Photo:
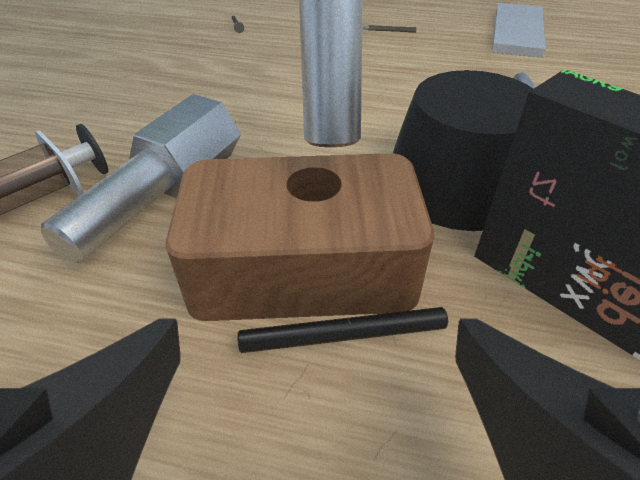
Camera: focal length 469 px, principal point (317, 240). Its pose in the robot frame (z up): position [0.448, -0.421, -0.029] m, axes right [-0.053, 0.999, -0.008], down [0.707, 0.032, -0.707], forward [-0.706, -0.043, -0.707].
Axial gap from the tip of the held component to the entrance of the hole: 14 mm

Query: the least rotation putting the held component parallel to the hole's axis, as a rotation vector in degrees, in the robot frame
[-2, 20, 0]

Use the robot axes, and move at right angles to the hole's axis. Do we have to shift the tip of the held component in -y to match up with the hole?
Yes

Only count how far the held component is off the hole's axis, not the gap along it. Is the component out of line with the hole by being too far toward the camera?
No

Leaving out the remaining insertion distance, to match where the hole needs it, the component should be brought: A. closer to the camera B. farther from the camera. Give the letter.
A
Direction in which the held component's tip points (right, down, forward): [0.03, 0.91, 0.42]

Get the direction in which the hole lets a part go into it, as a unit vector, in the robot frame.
[0.00, 0.00, -1.00]
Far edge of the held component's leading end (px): (332, 136)

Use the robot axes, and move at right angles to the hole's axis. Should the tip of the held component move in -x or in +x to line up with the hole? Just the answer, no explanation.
+x
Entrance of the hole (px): (314, 183)

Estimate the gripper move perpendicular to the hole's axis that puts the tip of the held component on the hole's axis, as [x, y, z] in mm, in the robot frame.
[4.7, -5.9, 0.0]
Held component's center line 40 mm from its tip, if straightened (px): (334, 11)

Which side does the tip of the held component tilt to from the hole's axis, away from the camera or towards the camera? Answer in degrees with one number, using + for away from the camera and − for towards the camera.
-20

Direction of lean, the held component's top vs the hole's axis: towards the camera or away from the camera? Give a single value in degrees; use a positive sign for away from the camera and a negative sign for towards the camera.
20
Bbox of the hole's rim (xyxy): [286, 167, 341, 201]
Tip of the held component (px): (332, 141)

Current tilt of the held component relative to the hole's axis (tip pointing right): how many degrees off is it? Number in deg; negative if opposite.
1
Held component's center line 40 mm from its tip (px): (330, 3)
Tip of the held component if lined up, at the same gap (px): (313, 149)
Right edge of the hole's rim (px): (341, 183)
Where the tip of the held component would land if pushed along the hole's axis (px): (331, 175)

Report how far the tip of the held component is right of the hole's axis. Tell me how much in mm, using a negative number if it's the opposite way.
6

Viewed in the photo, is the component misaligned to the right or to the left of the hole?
Right
